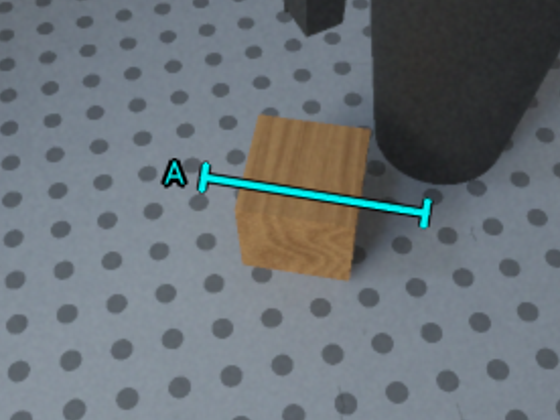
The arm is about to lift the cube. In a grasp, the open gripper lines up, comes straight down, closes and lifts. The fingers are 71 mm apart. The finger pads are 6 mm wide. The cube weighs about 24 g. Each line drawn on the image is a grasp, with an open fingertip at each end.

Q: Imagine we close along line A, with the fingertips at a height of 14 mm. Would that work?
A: Yes
